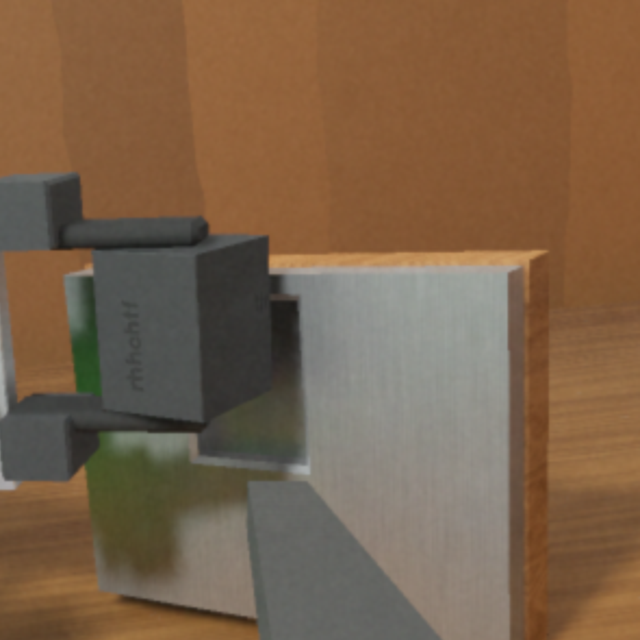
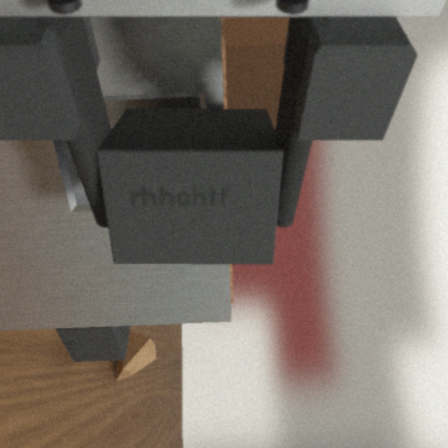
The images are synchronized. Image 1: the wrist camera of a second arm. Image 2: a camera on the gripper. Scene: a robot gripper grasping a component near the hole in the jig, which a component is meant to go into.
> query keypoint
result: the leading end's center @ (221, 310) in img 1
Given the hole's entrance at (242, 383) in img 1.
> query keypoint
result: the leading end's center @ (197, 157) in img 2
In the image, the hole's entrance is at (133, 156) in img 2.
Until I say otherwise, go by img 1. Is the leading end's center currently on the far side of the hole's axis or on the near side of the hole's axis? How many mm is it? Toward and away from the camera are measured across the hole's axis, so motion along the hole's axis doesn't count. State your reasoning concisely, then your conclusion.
Img 1: leading end at (221, 310), hole at (242, 383)
Img 2: leading end at (197, 157), hole at (133, 156)
Let g be the gap along the axis, d the offset away from img 1's camera, and s the offset downward in img 1
s ≈ -20.2 mm
In img 1 it looks -2.6 mm out along the axis: 0.54 g + 0.84 d + 0.05 s = -2.6
In img 2 it looks -8.1 mm out along the axis: 0.4 g - 0.58 d + 0.71 s = -8.1
Solving: g = 6.7 mm, d = -6.2 mm
Answer: Near side, 6.2 mm
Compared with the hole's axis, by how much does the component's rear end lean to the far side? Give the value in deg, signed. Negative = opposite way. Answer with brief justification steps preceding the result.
If it were straight, the component would be seen about 33° from end-on
It's seen about 33° from end-on
Its rear end leans 33 - 33 = 0°
Answer: 0
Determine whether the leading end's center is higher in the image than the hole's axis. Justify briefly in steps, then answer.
Leading end at (221, 310), hole at (242, 383)
Gap along the axis ≈ 6.5 mm
Pushed straight in, it lands at (233, 306)
Its miss has a component of 75.1 px toward the top of the picture
Scale that way ≈ 3.71 px/mm
Offset = 75.1 / 3.71 = 20.2 mm
Answer: Yes
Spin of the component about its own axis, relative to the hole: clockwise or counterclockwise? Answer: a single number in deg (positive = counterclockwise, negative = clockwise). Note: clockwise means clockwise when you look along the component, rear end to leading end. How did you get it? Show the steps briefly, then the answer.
Across its leading end, its midline runs from (218, 233) to (224, 384)
Matched to the hole, that would run from (215, 233) to (227, 384)
So it's rolled about 3° clockwise
Answer: -3
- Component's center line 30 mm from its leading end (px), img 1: (158, 332)
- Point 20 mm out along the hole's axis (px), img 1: (204, 400)
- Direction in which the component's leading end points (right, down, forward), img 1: [0.54, -0.29, 0.79]
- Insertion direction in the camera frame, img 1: [0.54, -0.28, 0.80]
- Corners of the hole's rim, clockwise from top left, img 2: (49, 104), (199, 97), (206, 201), (75, 207)
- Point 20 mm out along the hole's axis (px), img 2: (121, 182)
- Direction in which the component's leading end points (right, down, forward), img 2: [0.00, -0.50, 0.86]
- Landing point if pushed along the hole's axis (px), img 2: (198, 150)
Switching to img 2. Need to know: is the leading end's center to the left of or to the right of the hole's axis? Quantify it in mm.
Right, 19.4 mm
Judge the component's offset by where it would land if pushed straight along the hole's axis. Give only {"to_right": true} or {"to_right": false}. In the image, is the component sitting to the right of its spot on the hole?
{"to_right": true}
